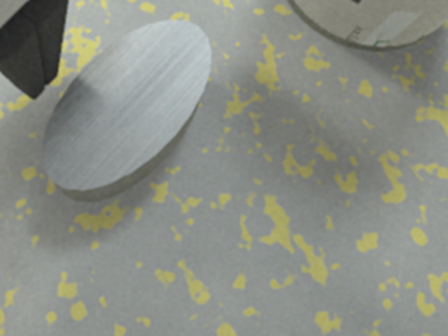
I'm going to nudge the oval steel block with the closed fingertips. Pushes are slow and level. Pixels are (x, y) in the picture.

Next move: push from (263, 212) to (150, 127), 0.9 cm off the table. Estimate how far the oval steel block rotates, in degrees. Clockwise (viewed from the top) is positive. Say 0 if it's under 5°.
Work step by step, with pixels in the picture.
In the picture, it goes mostly left.
The center of mass is at (130, 111). Projected to the push's height, it's at (130, 116).
The push's line passes through the center of mass.
Pushing left, through the center of mass, slides it with almost no turn.
Answer: 0
